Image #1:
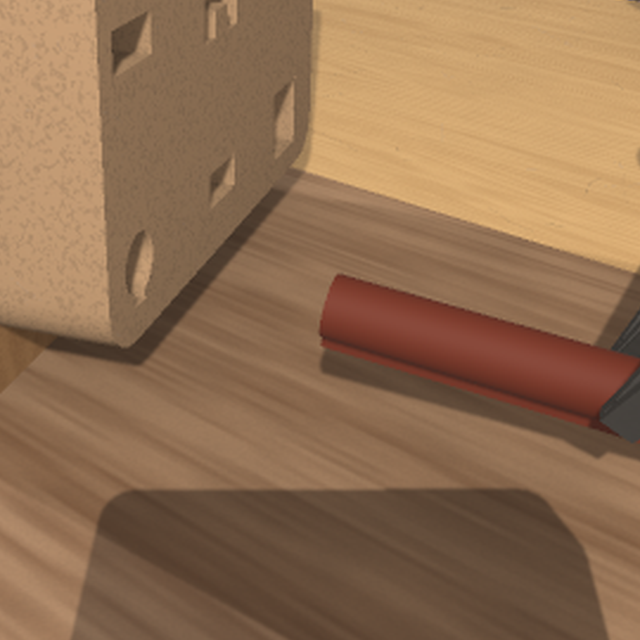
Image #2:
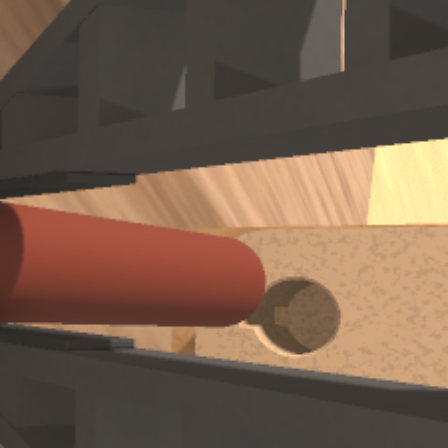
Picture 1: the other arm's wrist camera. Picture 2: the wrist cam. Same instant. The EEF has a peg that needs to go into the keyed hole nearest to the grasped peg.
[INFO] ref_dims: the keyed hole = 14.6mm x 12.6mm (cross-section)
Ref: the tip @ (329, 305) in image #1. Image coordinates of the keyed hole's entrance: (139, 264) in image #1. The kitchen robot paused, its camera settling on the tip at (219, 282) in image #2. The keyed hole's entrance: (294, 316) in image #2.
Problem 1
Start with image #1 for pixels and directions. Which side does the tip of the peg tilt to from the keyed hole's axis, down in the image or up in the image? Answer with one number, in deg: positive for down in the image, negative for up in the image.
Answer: -7

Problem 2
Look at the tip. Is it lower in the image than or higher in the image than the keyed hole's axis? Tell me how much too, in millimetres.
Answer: Lower, 2.1 mm

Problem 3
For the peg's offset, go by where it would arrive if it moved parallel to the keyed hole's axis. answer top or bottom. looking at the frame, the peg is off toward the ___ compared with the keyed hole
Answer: bottom

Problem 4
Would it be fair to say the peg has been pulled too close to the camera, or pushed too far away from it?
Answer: pulled

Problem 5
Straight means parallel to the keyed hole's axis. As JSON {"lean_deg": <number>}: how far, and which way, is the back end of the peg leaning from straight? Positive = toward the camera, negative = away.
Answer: {"lean_deg": -3}

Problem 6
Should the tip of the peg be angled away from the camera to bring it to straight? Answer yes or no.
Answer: yes

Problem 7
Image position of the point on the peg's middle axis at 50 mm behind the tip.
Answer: (606, 385)

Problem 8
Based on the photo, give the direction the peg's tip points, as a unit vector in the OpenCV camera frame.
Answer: [-0.92, -0.26, 0.30]

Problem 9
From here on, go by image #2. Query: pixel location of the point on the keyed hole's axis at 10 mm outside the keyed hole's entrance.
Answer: (278, 316)

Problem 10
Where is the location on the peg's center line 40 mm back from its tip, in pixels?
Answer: (50, 267)

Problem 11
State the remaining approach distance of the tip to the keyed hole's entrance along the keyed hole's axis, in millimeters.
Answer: 40.4 mm

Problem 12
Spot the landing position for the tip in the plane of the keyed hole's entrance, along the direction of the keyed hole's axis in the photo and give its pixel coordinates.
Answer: (295, 290)

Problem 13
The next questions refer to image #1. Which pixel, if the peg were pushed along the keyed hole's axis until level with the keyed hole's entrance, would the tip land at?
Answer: (130, 273)
